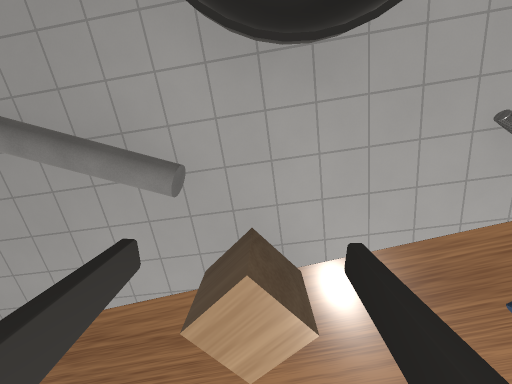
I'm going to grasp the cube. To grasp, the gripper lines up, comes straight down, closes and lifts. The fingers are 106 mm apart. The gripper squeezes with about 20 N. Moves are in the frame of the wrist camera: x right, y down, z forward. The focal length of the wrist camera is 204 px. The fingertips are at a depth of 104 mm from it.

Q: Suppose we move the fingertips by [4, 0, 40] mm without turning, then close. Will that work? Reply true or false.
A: false

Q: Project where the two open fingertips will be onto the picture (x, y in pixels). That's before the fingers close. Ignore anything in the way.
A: [177, 235] and [326, 238]

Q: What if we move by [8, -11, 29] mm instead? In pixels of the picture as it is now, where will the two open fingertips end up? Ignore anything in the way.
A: [176, 222] and [338, 225]

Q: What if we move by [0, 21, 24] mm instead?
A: [160, 274] and [328, 277]
